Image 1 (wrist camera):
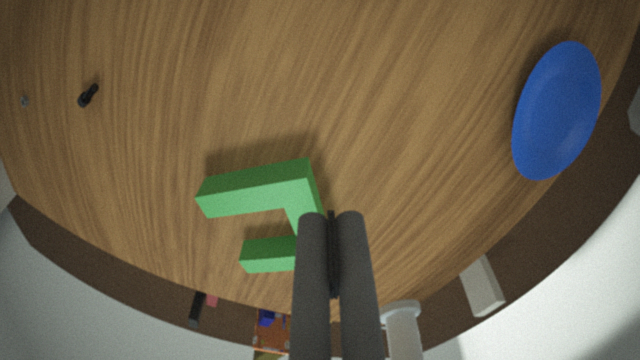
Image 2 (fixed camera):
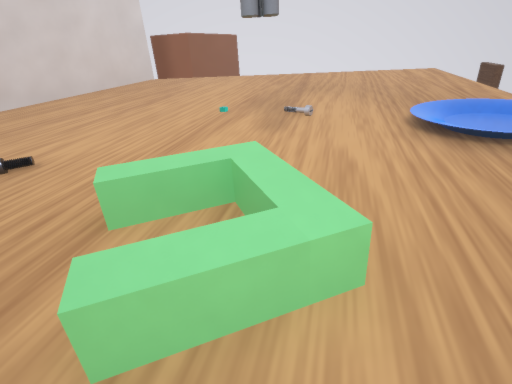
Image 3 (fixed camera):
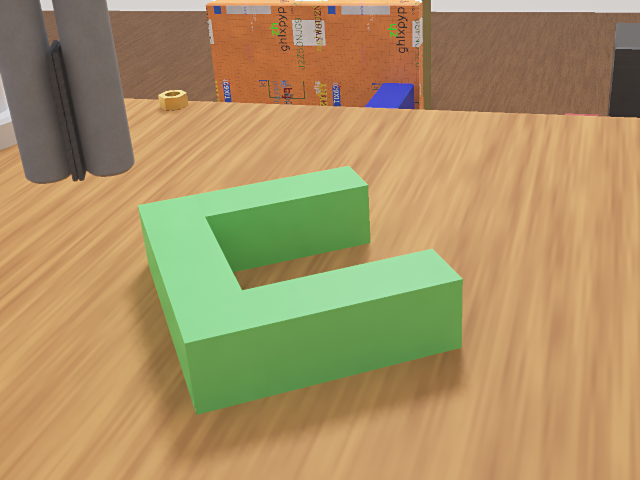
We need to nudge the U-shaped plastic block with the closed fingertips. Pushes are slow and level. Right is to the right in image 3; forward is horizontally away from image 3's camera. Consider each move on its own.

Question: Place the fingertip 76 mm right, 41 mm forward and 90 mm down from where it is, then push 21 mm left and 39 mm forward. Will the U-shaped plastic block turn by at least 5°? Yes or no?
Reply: No

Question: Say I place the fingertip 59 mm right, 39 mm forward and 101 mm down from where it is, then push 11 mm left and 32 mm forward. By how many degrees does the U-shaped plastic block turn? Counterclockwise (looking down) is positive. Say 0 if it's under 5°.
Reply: 0

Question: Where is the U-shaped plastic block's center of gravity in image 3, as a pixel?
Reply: [262, 274]

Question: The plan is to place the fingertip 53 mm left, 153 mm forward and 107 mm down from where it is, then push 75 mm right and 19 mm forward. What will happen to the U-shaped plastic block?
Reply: It slides, and turns clockwise by about 30° (seen from above).

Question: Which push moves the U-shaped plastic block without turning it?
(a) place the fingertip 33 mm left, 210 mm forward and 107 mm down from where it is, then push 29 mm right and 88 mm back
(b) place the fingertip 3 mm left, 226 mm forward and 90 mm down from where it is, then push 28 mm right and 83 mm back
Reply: (b)

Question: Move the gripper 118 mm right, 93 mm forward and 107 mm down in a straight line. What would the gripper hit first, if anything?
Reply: The U-shaped plastic block

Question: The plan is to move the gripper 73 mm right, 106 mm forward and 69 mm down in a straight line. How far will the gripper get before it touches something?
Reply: All the way

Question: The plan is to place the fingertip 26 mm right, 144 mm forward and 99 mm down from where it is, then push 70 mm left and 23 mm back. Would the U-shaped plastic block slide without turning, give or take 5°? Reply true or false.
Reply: false

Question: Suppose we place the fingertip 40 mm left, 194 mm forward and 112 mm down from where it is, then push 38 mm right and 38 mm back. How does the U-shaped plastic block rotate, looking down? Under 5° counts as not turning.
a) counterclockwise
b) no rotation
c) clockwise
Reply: b

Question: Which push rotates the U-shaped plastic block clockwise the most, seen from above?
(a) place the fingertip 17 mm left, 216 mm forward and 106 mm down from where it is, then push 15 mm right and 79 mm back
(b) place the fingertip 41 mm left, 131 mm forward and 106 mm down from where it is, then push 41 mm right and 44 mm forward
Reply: (b)

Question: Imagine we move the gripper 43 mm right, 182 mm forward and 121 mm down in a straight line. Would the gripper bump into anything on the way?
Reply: Yes.
